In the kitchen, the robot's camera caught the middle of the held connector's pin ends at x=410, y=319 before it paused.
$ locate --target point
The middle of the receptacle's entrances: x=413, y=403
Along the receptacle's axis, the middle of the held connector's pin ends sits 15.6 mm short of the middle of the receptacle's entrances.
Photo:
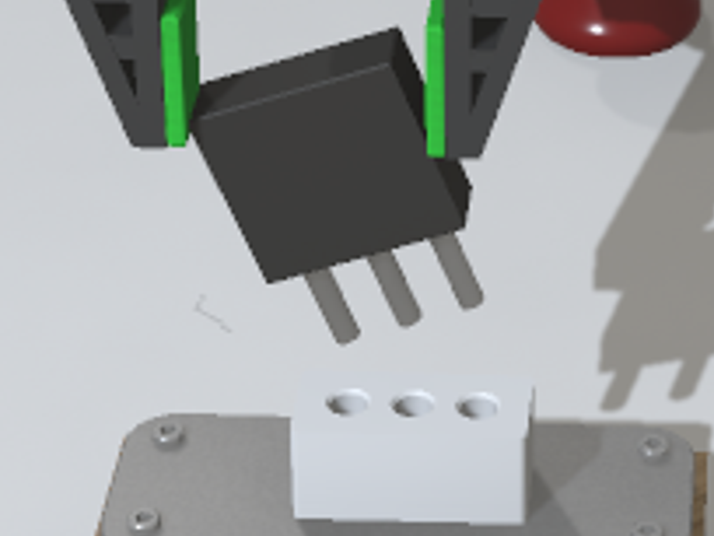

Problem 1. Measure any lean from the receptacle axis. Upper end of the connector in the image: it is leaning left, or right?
left
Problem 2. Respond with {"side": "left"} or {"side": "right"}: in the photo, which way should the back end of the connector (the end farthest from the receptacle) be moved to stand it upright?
{"side": "right"}
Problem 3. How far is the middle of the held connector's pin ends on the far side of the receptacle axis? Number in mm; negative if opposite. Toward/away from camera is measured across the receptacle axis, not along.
-4
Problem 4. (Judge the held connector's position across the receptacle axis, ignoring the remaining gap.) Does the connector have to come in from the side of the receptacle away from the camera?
No
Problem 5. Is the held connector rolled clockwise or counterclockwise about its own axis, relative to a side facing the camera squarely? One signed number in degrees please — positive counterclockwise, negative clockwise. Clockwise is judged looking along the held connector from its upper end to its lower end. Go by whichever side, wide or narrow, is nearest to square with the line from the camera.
-20
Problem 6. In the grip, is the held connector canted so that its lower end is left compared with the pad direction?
no
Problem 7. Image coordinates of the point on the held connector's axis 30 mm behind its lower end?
x=314, y=117
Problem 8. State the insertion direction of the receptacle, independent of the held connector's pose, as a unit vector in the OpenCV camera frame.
[-0.08, 0.86, 0.51]
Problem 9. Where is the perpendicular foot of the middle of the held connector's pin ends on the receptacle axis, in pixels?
x=411, y=300
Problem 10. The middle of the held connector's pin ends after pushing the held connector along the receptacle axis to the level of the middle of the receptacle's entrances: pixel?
x=412, y=422
